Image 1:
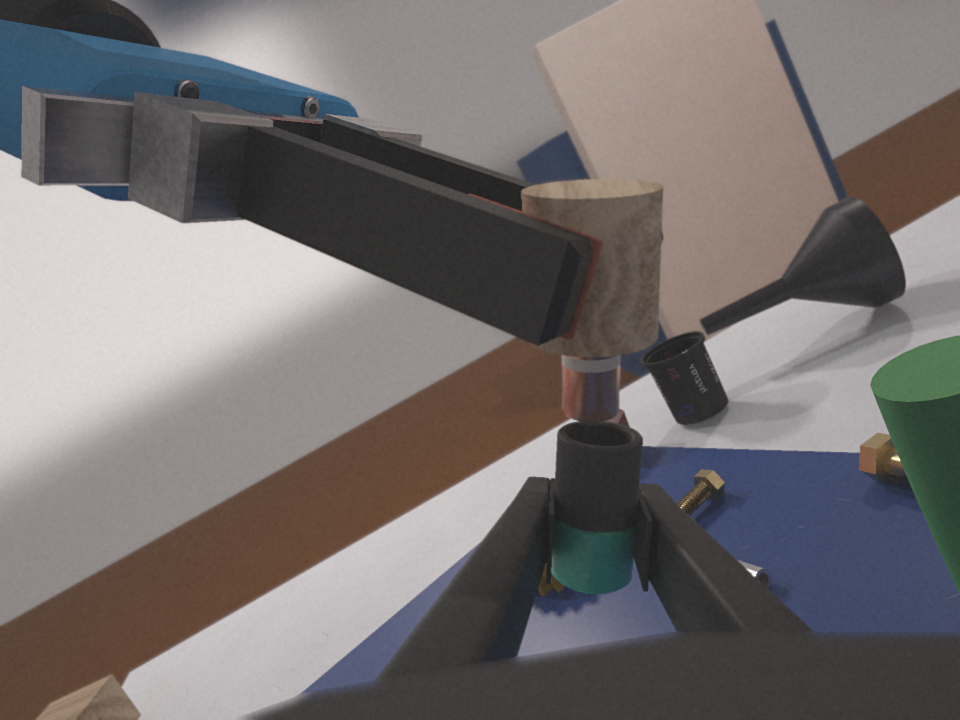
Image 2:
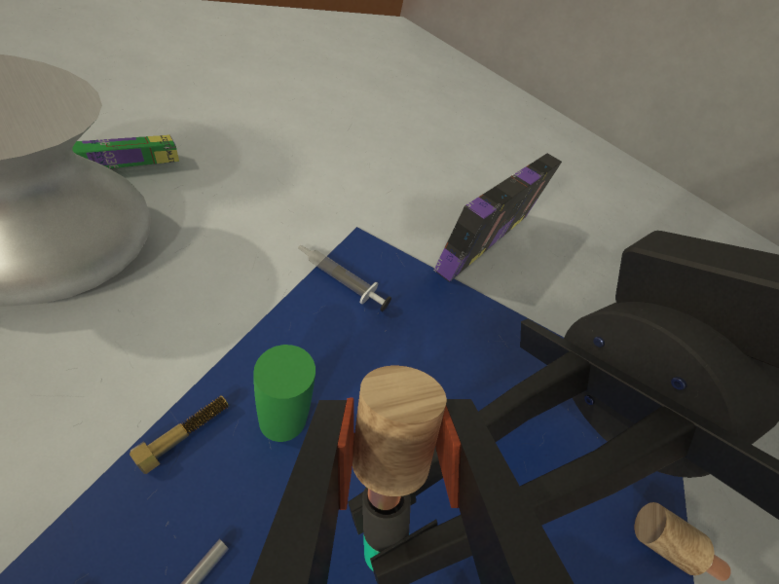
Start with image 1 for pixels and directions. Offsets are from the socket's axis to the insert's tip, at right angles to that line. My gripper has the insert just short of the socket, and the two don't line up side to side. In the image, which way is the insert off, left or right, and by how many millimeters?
Left, 1.9 mm
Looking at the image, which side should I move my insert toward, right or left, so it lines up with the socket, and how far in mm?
Right, 1.9 mm
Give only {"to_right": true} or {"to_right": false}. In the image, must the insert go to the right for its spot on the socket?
{"to_right": true}
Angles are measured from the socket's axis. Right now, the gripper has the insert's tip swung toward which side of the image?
Right
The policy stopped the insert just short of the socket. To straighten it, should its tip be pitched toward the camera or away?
Its tip should be pitched toward the camera.
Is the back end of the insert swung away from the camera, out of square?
No
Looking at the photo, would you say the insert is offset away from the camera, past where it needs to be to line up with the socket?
Yes
